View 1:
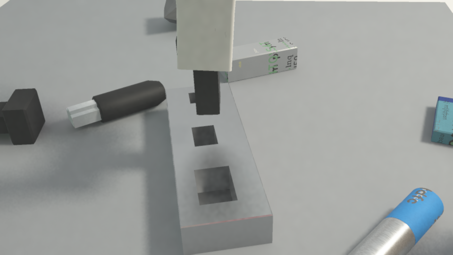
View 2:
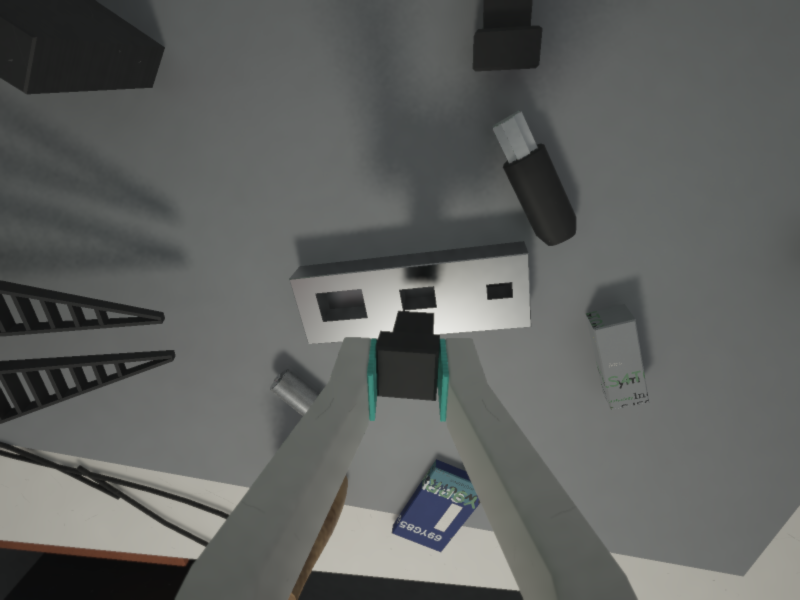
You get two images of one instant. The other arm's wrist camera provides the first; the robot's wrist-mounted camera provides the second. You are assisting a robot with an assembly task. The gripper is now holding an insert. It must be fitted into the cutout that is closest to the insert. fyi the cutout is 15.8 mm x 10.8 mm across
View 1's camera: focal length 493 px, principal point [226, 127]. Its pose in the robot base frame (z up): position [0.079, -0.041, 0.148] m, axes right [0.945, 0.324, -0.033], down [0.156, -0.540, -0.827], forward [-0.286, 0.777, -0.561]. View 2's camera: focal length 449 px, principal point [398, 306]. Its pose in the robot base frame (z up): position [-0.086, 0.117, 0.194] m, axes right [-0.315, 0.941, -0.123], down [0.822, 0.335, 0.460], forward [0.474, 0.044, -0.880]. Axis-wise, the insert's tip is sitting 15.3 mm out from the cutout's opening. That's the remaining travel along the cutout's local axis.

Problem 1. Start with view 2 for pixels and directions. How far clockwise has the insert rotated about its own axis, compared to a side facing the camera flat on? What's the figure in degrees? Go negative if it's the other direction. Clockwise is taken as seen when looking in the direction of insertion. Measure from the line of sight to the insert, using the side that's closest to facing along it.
-8

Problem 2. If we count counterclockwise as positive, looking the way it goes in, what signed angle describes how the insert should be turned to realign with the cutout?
9°

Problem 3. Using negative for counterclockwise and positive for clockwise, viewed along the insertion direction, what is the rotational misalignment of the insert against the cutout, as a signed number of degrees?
+9°

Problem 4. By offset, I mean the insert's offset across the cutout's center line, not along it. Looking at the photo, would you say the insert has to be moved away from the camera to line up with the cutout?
No

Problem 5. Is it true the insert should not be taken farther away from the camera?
Yes
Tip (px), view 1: [209, 107]
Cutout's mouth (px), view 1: [204, 135]
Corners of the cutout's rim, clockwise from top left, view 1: [191, 127], [213, 125], [218, 143], [194, 146]
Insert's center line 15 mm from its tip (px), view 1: [207, 77]
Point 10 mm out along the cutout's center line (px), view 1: [203, 117]
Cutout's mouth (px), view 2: [418, 298]
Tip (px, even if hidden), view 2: [416, 321]
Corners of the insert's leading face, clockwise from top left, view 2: [400, 311], [432, 313], [431, 330], [400, 328]
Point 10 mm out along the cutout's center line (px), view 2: [416, 309]
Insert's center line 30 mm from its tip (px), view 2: [408, 361]
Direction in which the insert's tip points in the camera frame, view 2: [0.12, -0.46, 0.88]
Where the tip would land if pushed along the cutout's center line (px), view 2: [419, 304]
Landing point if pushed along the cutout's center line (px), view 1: [210, 134]

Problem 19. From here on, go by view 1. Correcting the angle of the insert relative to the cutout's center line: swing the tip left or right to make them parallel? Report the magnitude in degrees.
0 degrees
